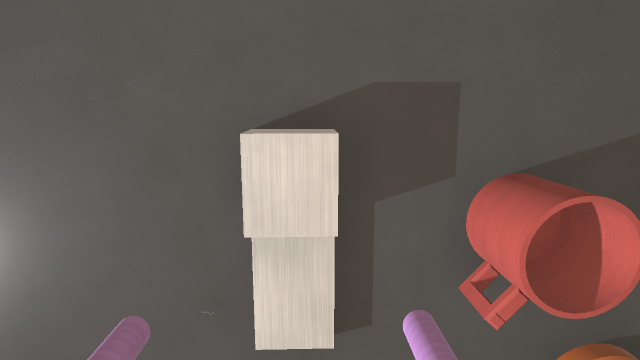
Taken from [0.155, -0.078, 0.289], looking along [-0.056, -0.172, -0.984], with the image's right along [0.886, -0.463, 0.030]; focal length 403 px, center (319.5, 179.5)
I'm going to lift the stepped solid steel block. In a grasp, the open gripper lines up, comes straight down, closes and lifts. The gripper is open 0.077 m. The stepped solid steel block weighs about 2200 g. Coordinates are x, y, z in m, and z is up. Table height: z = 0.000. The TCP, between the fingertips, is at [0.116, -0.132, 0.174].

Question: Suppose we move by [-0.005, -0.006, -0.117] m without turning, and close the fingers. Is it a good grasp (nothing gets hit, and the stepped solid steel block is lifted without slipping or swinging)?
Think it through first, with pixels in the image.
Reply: Open fingertips: [225, 234] and [354, 232]
Their height above the table: 0.057 m
Way in: clear.
Between the pads: nothing. They close 0.007 m short of it.
Answer: No

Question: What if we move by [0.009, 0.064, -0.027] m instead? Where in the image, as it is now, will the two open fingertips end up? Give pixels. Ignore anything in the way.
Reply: [106, 124] and [330, 123]

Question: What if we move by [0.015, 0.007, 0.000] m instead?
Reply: [181, 288] and [434, 283]

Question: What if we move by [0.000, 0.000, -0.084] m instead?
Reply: [214, 239] and [364, 237]
